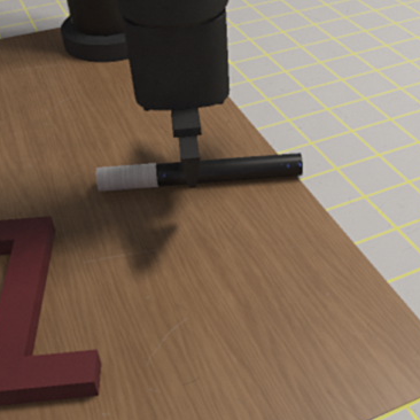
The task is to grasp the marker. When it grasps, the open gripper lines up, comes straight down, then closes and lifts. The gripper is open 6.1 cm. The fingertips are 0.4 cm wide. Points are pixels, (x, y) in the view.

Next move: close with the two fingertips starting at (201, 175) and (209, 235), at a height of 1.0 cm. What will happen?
A finger hits the marker on the way in.
